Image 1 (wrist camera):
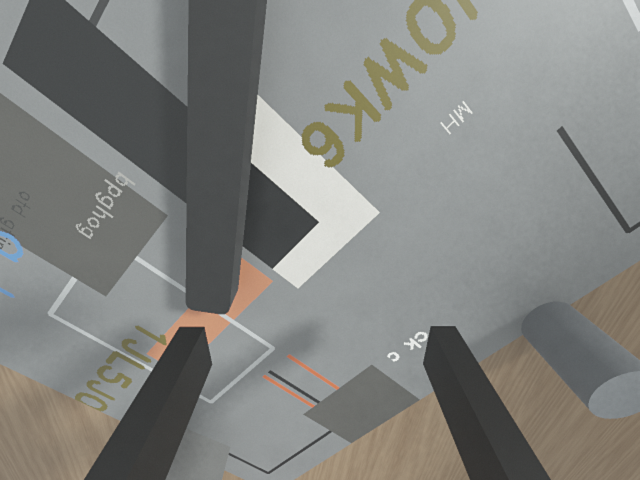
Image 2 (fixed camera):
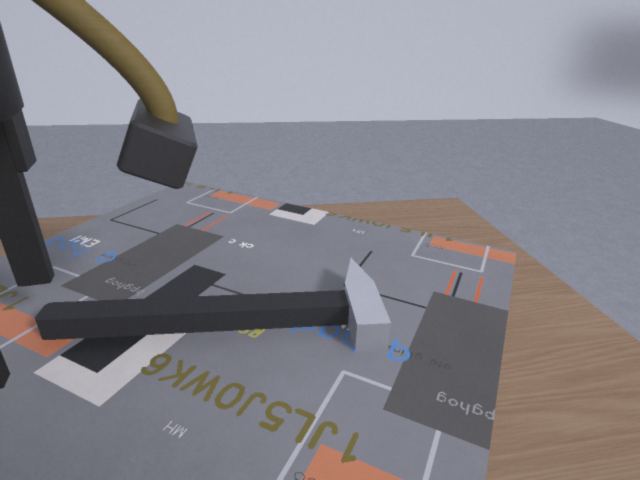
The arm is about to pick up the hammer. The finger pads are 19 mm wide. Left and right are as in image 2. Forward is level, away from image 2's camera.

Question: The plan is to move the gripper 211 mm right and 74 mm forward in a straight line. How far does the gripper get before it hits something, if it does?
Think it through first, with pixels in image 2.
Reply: Path of the gripper's tip: [15, 326] to [382, 265]
Height above the table: 43 mm to 43 mm
Nothing is in the way.
Answer: All the way
